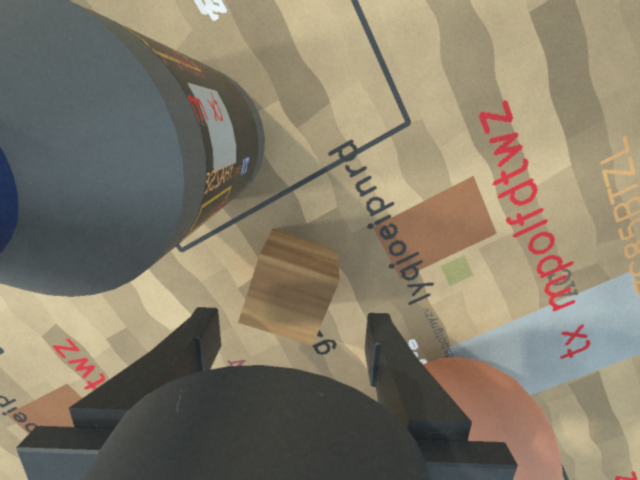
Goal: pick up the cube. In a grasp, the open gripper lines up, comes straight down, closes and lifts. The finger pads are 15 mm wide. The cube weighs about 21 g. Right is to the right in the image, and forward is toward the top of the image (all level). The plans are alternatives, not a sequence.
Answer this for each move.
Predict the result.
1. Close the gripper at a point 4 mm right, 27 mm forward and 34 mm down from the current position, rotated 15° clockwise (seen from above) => A finger hits the bottle on the way in.
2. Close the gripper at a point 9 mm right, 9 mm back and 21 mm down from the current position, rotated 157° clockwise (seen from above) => It slips out as the fingers close.
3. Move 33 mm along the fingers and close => It's held firmly, and lifts cleanly.
